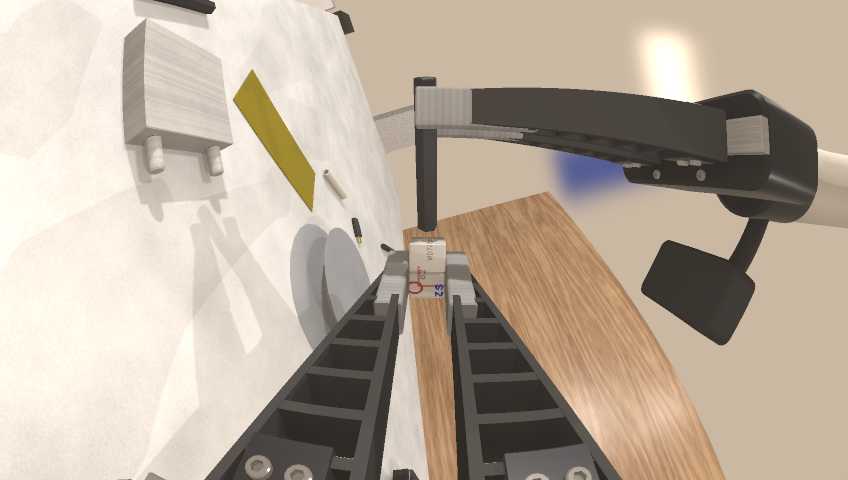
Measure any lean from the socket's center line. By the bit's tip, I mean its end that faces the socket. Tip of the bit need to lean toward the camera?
Yes
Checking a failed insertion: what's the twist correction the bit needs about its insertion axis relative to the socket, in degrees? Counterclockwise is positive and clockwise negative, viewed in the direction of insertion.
13°
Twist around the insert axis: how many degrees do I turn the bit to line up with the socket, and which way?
13°, counterclockwise
